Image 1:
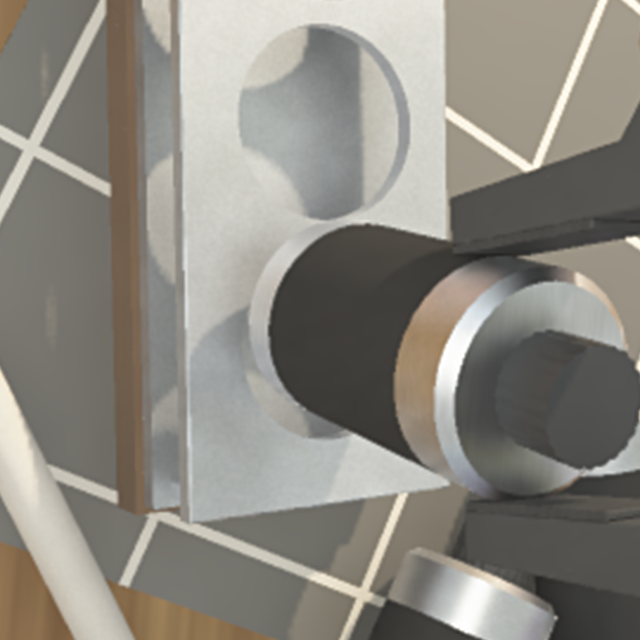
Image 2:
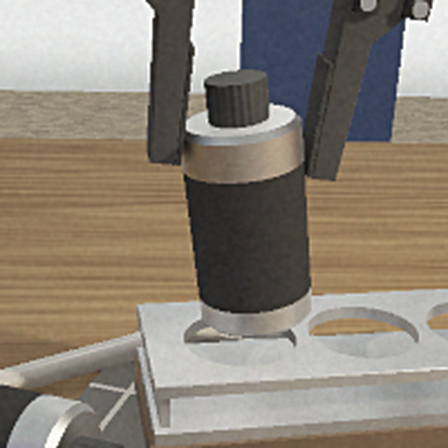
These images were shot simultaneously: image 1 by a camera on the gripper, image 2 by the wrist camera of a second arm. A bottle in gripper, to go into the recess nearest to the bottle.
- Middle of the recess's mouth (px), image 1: [331, 342]
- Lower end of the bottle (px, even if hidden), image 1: [334, 314]
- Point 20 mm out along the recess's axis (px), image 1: [385, 349]
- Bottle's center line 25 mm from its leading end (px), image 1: [404, 339]
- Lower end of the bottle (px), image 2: [257, 313]
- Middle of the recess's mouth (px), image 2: [240, 338]
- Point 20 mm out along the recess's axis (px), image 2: [242, 282]
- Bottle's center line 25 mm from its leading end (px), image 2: [250, 243]
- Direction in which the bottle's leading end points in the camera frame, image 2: [0.10, 0.85, 0.52]
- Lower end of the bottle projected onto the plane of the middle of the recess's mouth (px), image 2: [256, 332]
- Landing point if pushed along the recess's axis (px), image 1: [316, 312]
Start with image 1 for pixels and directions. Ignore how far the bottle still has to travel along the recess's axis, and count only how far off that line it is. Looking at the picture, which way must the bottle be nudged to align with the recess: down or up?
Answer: Down
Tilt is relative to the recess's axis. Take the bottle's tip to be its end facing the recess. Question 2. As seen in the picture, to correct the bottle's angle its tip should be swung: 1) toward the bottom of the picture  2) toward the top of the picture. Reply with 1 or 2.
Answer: 1
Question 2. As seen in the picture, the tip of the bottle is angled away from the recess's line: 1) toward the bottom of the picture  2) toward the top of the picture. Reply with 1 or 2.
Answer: 2
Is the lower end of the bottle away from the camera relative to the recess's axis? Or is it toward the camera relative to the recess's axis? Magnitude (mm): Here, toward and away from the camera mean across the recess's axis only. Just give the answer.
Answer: Toward, 4.0 mm
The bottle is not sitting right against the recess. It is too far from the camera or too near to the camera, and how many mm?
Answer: Too near to the camera, by 4.0 mm.
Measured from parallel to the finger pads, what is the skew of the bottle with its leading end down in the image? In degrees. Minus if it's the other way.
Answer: -14
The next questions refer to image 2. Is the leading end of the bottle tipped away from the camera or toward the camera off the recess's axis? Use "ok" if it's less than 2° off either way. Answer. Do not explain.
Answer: ok
